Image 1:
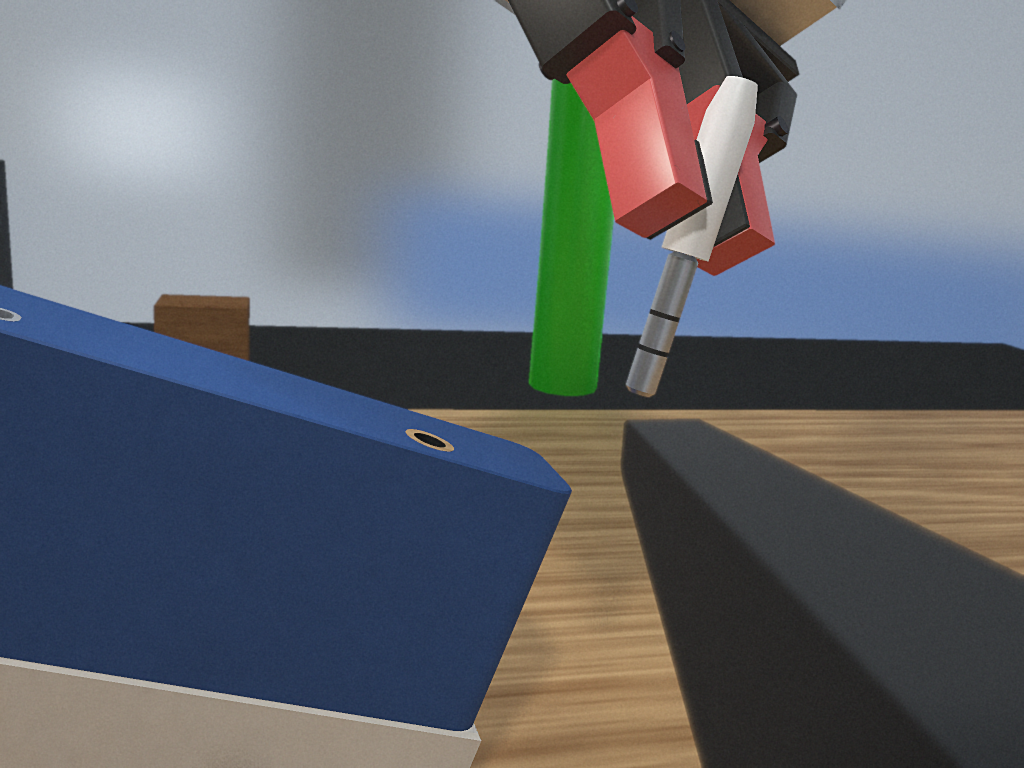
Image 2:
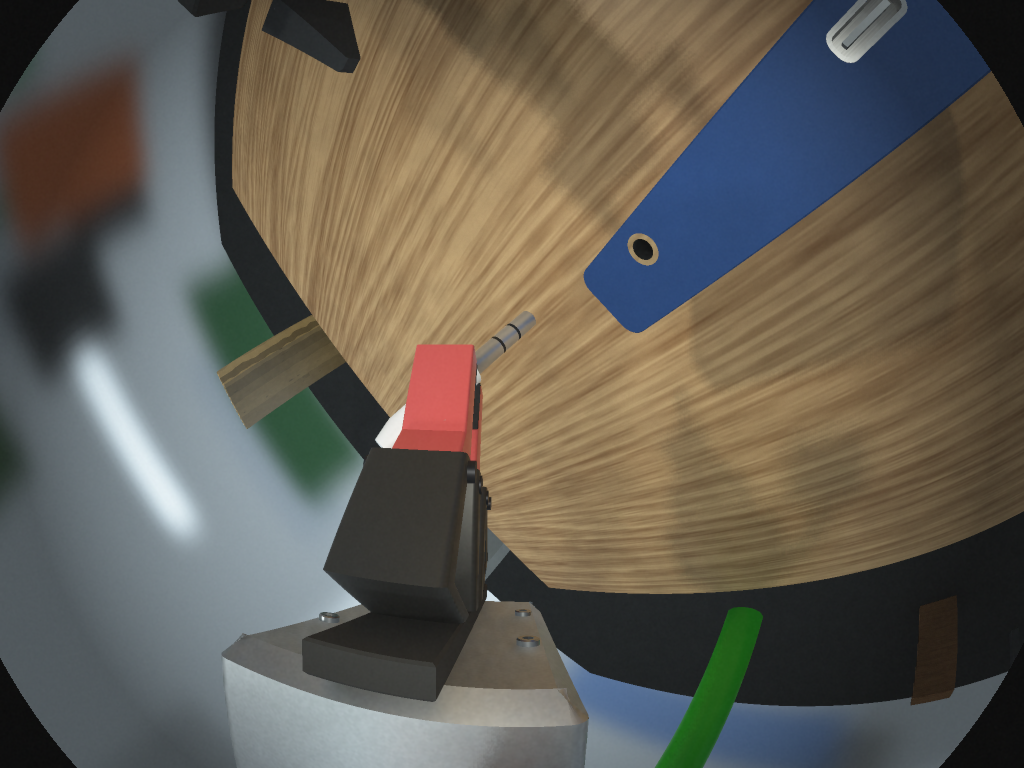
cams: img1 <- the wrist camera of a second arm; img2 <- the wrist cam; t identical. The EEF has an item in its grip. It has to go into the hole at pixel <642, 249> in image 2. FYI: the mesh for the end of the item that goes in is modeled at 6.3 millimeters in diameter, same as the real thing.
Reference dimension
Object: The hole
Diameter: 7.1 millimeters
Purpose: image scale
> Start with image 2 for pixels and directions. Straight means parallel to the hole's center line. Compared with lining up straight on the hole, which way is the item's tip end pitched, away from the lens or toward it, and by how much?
Away from the lens, 5°

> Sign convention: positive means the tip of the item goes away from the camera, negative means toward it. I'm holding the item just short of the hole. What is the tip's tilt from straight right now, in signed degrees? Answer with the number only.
5

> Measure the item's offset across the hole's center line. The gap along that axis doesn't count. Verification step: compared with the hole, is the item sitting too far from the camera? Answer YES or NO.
YES
